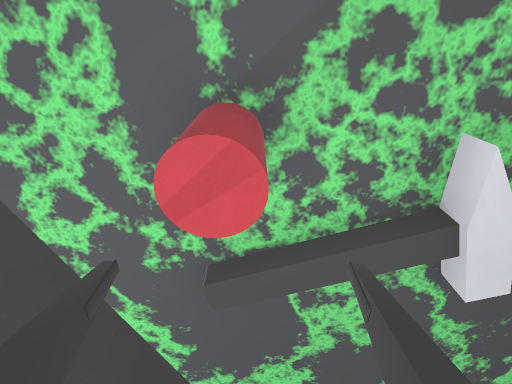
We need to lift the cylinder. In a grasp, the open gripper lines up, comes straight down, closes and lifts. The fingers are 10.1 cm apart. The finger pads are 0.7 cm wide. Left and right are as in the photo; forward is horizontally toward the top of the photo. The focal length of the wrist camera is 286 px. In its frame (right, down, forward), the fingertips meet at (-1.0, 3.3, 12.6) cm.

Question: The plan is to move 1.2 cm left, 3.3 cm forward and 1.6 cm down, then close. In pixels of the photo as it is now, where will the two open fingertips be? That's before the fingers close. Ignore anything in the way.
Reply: (91, 180) and (321, 183)

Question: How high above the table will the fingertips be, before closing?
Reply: 7.2 cm

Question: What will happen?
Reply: It's held firmly, and lifts cleanly.

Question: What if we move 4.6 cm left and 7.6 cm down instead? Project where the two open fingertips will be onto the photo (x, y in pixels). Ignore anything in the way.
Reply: (98, 189) and (247, 191)
